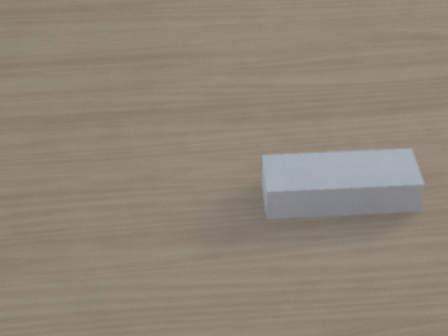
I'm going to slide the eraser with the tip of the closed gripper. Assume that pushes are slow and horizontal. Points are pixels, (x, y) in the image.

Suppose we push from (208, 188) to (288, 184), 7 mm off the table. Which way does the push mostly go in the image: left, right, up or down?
right

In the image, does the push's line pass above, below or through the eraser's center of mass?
Through it

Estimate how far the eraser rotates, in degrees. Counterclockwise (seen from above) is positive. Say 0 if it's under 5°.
0
